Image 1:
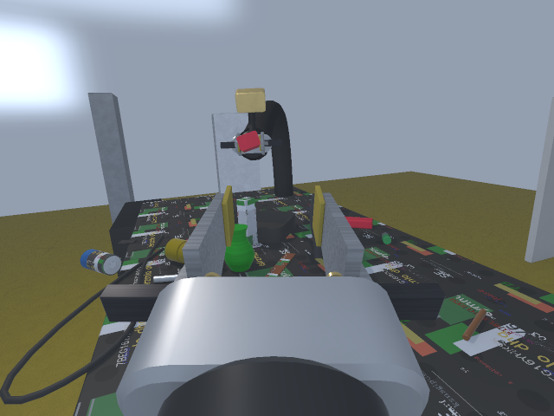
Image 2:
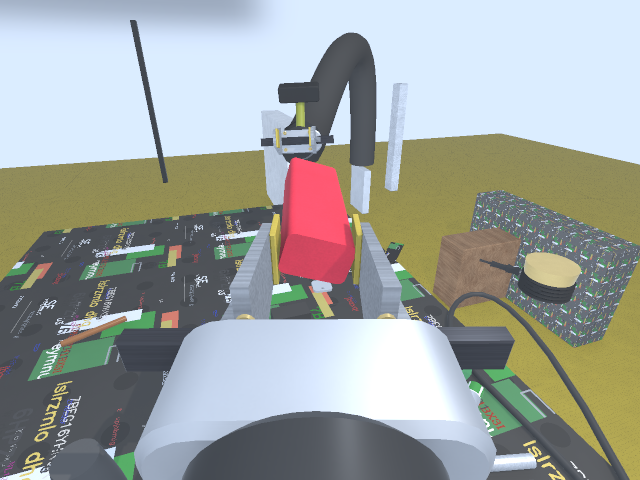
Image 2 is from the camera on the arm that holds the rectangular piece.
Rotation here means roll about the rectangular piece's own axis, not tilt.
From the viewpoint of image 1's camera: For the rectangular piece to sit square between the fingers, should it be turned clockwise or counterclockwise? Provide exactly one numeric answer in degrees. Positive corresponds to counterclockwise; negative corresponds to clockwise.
-17
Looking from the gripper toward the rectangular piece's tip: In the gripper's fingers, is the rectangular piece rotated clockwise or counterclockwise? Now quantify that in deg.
17° clockwise
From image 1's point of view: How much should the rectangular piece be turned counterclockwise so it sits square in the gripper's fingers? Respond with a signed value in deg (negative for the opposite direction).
-17
